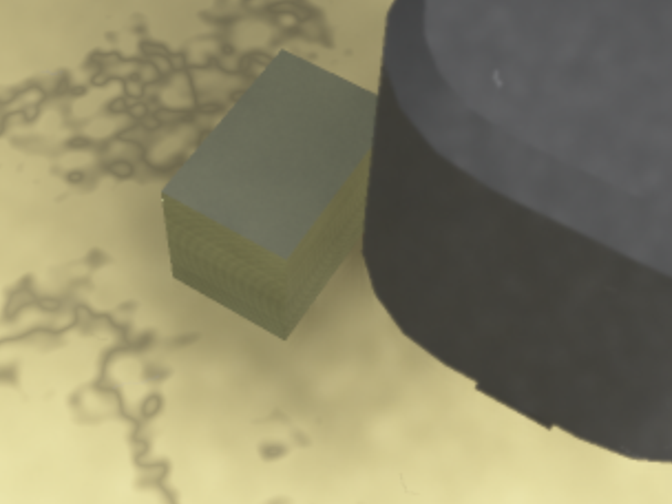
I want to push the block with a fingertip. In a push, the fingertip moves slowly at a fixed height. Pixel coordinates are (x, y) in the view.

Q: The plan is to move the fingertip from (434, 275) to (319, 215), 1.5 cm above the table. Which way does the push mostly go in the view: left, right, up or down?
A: left

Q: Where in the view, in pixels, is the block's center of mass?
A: (283, 194)

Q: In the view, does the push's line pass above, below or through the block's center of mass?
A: Through it

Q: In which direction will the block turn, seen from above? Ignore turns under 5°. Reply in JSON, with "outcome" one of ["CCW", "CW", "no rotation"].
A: {"outcome": "no rotation"}
